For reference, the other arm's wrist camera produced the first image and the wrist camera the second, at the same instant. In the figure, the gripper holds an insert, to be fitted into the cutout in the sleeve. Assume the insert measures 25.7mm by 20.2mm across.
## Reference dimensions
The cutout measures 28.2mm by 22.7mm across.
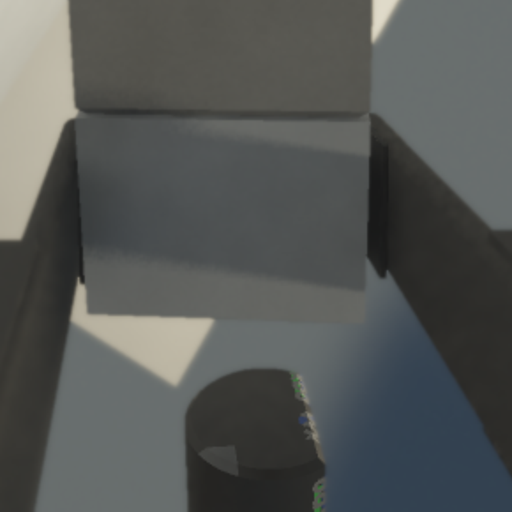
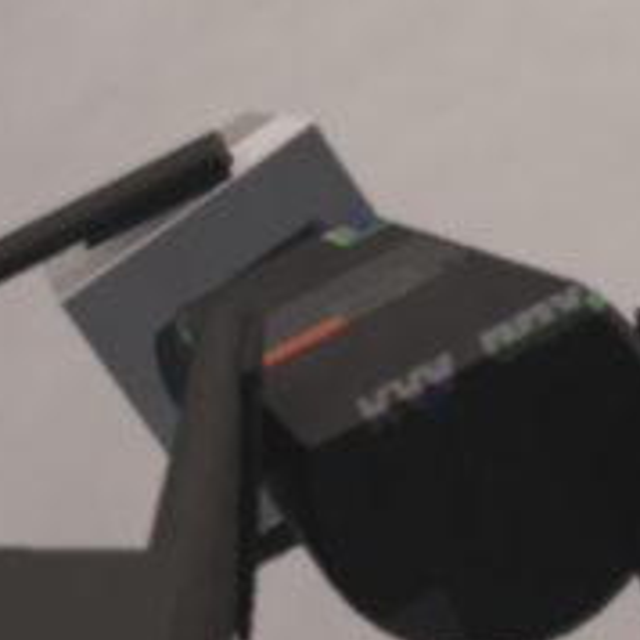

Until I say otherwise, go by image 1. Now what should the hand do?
Roll the insert 9 deg anticlockwise, as seen from its rear end. Shift the insert 5 mm to the left and 1 mm nearer to the camera. Then guide it straight in.
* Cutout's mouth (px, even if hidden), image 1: [230, 249]
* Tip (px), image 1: [266, 414]
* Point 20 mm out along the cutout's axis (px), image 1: [232, 367]
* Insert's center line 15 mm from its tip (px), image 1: [267, 494]
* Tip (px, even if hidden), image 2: [301, 322]
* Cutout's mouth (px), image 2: [276, 335]
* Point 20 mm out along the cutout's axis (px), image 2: [304, 358]
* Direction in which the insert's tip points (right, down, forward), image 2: [-0.22, 0.01, 0.98]
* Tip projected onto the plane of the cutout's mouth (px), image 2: [260, 293]
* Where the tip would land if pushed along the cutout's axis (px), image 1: [265, 246]
